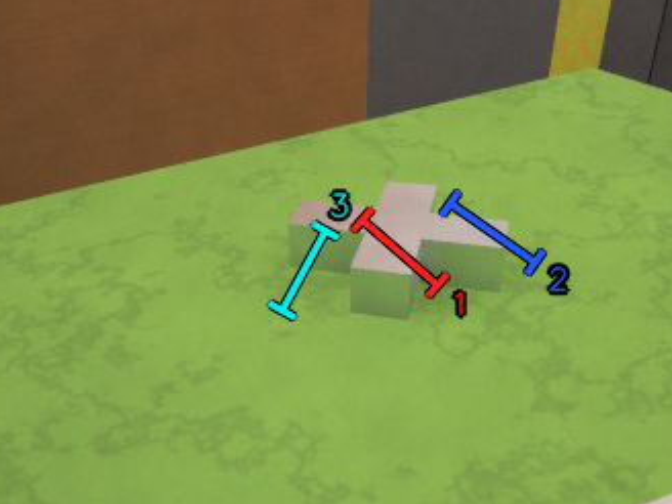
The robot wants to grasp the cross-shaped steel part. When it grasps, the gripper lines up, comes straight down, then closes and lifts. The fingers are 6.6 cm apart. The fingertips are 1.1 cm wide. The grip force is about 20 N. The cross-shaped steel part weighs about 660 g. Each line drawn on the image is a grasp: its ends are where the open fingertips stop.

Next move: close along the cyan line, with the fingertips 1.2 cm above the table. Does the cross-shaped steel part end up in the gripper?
No.
